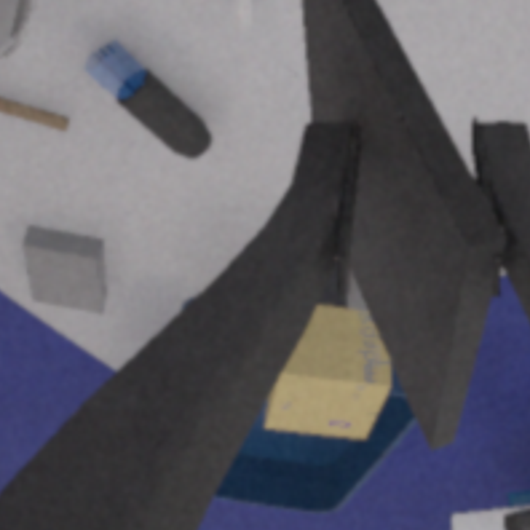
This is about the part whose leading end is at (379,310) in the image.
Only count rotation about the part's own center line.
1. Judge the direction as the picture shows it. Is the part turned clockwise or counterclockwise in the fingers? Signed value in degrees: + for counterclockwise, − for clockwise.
22
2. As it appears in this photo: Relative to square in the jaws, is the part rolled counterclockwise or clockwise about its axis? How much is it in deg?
22 deg counterclockwise
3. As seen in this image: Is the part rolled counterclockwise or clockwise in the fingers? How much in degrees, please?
22 deg counterclockwise
